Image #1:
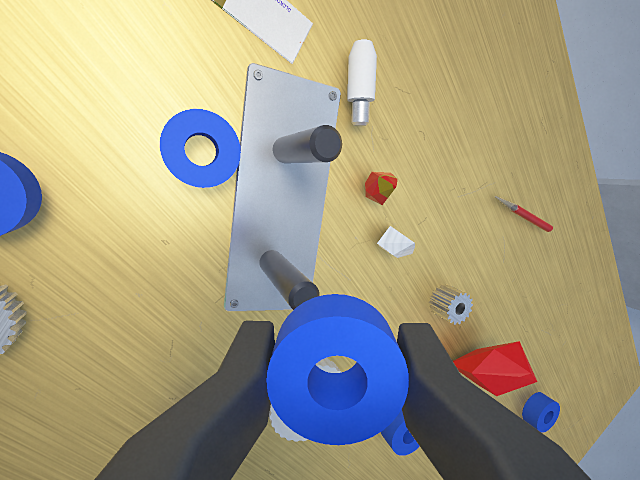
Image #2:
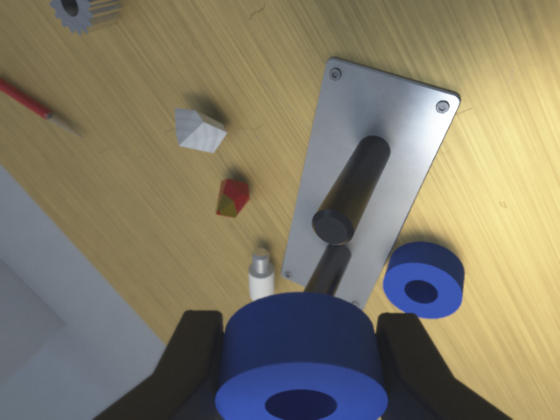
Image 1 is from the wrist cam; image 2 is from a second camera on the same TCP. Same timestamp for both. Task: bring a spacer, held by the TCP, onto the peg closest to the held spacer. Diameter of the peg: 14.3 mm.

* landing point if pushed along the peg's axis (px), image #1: (293, 299)
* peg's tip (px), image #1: (305, 298)
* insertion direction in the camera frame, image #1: [-0.39, -0.21, 0.90]
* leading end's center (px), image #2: (299, 337)
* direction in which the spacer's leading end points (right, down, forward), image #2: [0.01, -0.64, 0.76]
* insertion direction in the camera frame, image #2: [0.41, -0.55, 0.73]
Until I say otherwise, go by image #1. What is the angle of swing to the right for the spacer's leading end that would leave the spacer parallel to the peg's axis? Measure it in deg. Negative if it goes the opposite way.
-23
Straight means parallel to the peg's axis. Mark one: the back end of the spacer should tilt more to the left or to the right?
right
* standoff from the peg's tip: 40.6 mm
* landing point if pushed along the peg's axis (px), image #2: (347, 236)
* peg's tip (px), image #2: (330, 230)
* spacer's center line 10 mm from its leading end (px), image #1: (336, 369)
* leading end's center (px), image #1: (335, 350)
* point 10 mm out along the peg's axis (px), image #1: (314, 308)
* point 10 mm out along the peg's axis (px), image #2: (320, 250)
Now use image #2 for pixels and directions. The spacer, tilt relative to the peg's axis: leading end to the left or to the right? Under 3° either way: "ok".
left
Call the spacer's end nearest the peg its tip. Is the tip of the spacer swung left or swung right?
It's swung left.
